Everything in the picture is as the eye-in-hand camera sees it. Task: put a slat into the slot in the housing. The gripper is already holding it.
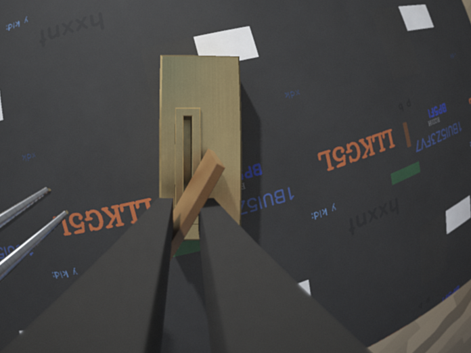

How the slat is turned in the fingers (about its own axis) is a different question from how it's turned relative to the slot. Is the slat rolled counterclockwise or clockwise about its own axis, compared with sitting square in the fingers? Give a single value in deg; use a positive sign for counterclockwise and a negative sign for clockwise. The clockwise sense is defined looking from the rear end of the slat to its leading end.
-29
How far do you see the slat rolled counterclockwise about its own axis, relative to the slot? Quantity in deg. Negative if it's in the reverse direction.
-29
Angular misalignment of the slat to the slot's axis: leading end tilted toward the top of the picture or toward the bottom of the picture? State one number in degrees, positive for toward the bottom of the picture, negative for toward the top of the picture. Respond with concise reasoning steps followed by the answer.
Leading end at (186, 194)
50 mm back along its center line: (184, 222)
If it were straight, that would be at (189, 210)
The difference has a component of 11.5 px toward the bottom of the picture
At about 2.29 px/mm, that's 11.5 / 2.29 = 5.0 mm
Its rear end leans asin(5.0 / 50) = 6° that way, so its leading end points toward the top of the picture
So: -6
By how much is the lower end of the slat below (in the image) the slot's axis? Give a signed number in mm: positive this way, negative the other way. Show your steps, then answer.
Leading end at (186, 194), slot at (187, 166)
Gap along the axis ≈ 3.3 mm
Pushed straight in, it lands at (186, 193)
Its miss has a component of 26.4 px toward the bottom of the picture
Scale that way ≈ 1.68 px/mm
Offset = 26.4 / 1.68 = 15.7 mm
So: 15.7
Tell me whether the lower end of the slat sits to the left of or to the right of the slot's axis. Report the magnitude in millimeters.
left, 0.9 mm
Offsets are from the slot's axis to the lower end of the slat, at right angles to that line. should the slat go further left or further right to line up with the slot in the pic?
further right
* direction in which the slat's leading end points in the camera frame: [0.02, 0.00, 1.00]
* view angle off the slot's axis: 4°
